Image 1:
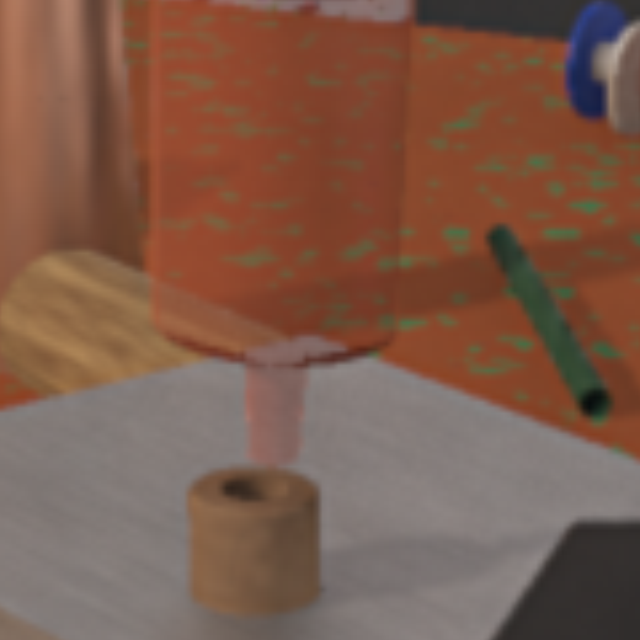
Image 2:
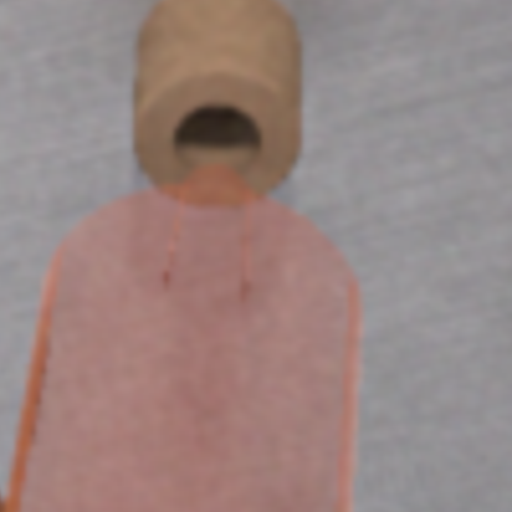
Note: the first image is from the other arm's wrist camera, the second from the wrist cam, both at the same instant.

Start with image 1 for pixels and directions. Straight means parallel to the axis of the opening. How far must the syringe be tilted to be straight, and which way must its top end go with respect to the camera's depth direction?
3 degrees, top end away from the camera
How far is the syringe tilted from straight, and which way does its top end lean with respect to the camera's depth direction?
3 degrees, top end toward the camera
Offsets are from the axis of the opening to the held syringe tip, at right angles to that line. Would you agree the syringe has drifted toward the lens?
No
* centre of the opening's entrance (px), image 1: (254, 488)
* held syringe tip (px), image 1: (273, 455)
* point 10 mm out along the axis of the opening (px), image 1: (253, 383)
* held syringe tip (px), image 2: (215, 191)
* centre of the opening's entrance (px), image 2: (217, 141)
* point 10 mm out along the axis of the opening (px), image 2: (215, 236)
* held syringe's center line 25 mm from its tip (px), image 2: (187, 445)
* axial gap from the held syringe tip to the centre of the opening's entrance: 3 mm
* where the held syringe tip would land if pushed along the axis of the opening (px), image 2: (216, 164)
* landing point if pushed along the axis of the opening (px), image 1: (274, 485)
